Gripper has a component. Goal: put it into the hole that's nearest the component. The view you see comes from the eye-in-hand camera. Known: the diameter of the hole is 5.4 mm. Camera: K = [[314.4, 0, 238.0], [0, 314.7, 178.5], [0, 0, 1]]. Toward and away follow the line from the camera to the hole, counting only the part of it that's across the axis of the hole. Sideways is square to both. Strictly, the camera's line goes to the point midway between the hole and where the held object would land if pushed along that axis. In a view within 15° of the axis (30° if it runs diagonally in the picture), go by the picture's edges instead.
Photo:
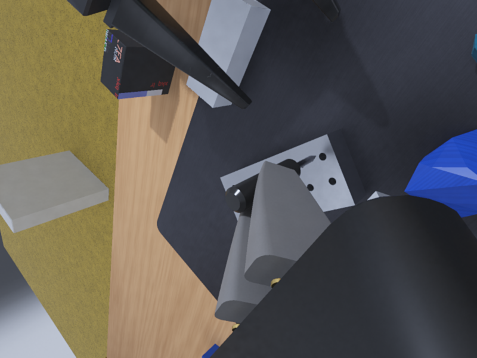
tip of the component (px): [315, 155]
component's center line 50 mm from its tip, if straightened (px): [272, 177]
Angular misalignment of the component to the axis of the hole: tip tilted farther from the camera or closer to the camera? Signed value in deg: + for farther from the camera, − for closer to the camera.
-3
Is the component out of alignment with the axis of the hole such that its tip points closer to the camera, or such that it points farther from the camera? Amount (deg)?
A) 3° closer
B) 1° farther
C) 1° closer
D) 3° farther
A
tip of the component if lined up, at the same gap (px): [318, 158]
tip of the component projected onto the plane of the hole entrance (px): [319, 154]
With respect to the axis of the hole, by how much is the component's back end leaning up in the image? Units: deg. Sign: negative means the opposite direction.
-1
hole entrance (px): [322, 156]
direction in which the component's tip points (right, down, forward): [0.66, -0.32, 0.68]
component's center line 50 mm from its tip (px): [269, 181]
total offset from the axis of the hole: 2.6 mm
